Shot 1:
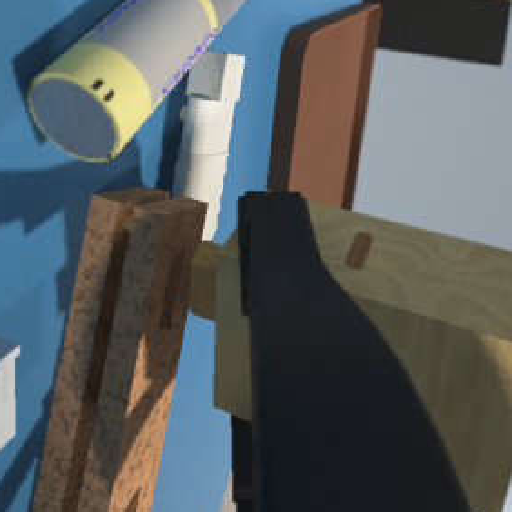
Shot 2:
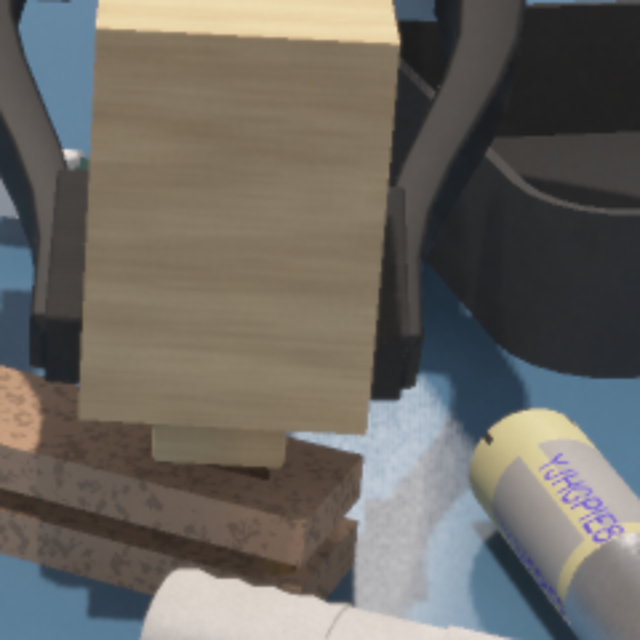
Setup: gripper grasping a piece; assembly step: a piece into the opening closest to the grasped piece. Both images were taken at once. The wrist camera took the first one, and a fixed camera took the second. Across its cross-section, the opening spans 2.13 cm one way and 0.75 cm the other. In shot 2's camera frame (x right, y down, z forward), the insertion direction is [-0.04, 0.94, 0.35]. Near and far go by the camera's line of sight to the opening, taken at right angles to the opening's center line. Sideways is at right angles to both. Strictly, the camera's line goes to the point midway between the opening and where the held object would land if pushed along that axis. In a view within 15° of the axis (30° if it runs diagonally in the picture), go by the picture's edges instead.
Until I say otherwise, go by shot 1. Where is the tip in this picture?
(196, 280)
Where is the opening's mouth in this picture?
(171, 292)
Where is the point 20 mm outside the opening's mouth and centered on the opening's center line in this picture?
(247, 317)
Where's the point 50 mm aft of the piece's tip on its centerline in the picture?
(398, 346)
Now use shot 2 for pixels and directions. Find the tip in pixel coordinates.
(217, 454)
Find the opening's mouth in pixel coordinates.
(215, 456)
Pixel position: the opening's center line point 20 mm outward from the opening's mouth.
(222, 342)
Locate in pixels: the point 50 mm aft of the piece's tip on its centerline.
(236, 159)
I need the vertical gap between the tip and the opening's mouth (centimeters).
0.4 cm
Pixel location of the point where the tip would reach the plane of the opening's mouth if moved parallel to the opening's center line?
(216, 474)
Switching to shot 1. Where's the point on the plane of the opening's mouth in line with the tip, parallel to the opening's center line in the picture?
(183, 276)
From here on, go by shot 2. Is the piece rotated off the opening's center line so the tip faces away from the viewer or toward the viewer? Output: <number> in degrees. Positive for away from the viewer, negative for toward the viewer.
0.0
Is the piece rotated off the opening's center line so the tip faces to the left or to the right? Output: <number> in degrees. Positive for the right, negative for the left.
0.0
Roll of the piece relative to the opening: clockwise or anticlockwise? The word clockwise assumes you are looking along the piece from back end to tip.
Anticlockwise
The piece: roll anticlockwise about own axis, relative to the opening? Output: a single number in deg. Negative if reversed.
23.0
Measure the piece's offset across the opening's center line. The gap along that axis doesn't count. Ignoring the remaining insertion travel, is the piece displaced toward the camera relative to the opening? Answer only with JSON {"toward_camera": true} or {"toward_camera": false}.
{"toward_camera": true}
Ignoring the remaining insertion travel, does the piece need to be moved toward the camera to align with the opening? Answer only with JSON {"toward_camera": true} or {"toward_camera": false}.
{"toward_camera": false}
